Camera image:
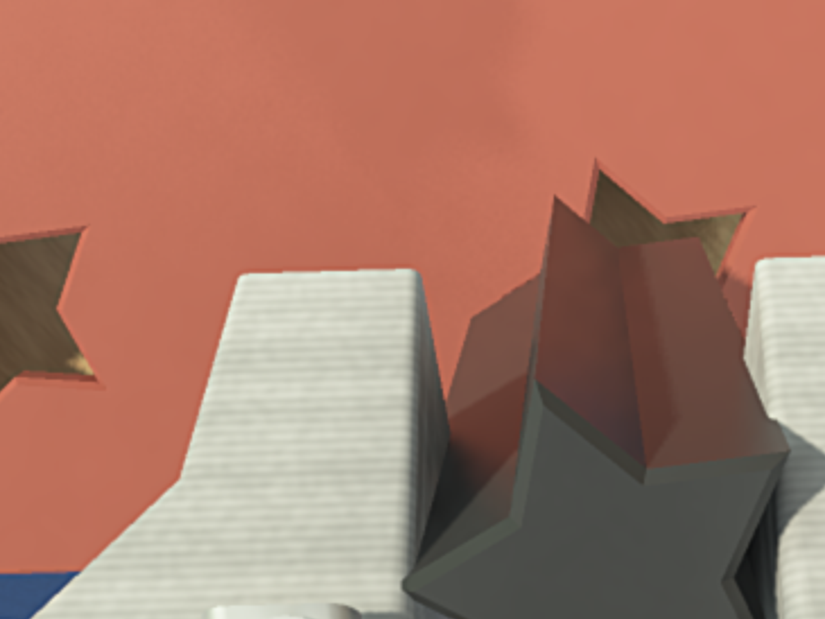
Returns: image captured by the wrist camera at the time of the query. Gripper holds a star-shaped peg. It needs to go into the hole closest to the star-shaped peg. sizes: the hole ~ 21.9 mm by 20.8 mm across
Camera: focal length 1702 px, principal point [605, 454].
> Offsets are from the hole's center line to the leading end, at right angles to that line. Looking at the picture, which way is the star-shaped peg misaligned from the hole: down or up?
Up
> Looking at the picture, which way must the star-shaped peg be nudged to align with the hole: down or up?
Down
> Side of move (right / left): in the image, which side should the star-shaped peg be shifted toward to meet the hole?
Right
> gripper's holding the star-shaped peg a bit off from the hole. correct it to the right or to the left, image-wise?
to the right
